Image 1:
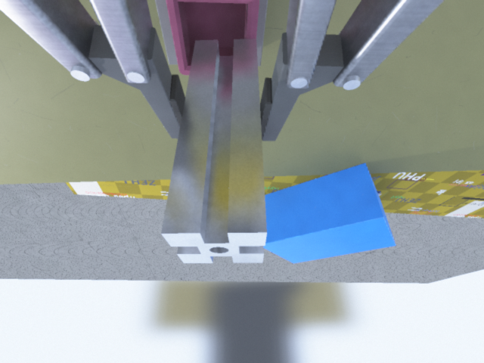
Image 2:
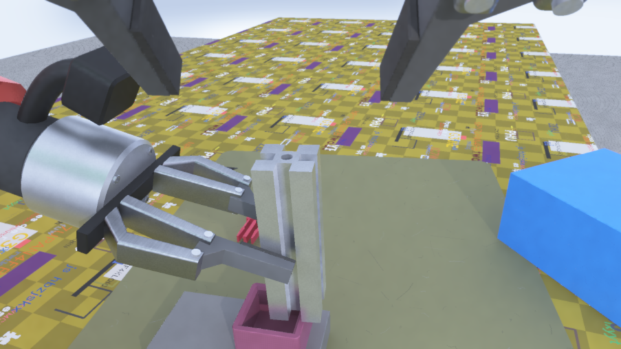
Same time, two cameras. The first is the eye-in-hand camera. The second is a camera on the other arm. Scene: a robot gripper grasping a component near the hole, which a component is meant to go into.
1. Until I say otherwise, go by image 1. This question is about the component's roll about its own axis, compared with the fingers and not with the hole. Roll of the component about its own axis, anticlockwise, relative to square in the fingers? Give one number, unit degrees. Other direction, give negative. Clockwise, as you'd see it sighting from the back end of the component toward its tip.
+4

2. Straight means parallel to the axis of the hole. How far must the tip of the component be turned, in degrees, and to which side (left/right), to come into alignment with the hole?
2 degrees, left

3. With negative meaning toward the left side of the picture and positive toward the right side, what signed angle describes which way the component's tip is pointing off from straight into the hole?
+2°

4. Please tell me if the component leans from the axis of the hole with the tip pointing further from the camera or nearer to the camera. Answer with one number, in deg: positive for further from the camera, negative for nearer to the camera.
+1

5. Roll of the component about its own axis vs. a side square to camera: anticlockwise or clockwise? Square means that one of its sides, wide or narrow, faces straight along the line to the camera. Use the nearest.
Anticlockwise

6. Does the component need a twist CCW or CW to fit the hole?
It needs a 4° twist CW.

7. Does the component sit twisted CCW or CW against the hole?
It sits twisted 4° CCW.

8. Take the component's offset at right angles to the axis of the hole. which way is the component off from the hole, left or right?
right

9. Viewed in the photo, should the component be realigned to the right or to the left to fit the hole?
Left

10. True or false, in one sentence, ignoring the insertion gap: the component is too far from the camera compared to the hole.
True, it is too far from the camera.
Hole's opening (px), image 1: (214, 39)
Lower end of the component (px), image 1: (228, 67)
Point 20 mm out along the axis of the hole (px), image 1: (213, 64)
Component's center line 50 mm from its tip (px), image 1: (224, 136)
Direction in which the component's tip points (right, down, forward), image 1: [0.00, -0.84, 0.54]
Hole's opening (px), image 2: (274, 308)
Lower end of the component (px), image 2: (299, 302)
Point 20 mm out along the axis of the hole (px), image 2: (272, 283)
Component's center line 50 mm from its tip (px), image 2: (293, 237)
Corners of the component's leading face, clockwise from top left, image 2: (280, 283), (326, 286), (320, 323), (270, 319)
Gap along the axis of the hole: 1 mm
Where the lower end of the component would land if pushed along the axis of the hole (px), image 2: (299, 303)
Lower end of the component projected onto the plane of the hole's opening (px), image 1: (228, 66)
